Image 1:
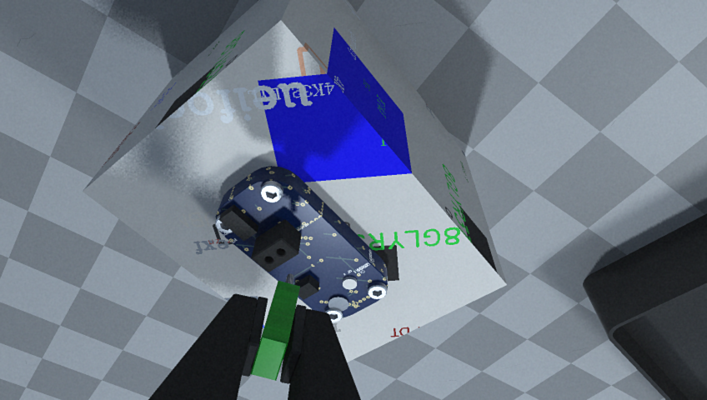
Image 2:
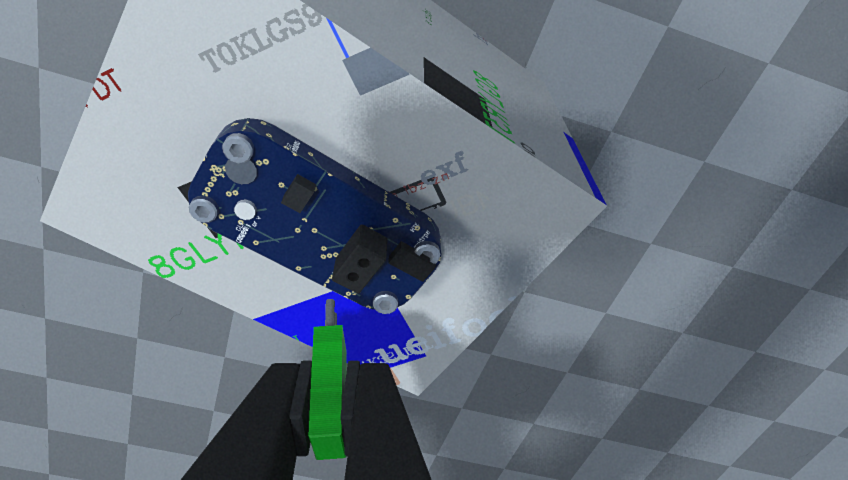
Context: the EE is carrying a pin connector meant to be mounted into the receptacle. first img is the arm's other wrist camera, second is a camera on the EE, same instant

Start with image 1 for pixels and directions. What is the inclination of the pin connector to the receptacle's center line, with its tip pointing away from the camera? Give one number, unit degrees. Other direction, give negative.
14.5
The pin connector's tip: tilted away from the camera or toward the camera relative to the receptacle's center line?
away
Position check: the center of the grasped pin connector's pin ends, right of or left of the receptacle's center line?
right
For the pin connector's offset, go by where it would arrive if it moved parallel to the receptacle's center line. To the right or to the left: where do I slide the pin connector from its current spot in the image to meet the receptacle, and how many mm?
To the left, 5.5 mm
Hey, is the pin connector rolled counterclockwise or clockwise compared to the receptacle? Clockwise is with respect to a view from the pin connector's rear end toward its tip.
counterclockwise
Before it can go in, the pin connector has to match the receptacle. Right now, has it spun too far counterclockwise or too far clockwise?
counterclockwise
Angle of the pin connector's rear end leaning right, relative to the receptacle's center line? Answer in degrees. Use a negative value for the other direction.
-3.0
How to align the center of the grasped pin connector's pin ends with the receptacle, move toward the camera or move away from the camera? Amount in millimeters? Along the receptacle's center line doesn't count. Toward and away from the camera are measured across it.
away, 1.3 mm
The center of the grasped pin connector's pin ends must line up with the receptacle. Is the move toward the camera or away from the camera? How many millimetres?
away, 1.3 mm
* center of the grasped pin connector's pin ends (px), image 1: (288, 284)
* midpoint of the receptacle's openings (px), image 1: (274, 256)
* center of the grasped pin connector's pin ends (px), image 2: (331, 307)
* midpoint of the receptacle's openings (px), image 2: (358, 270)
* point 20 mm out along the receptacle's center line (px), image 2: (351, 326)
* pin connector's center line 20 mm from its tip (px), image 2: (329, 386)
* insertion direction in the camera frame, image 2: [-0.01, -0.56, 0.83]
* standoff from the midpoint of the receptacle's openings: 11.8 mm
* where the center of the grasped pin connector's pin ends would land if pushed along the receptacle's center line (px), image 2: (337, 276)
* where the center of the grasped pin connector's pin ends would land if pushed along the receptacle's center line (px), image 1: (292, 256)
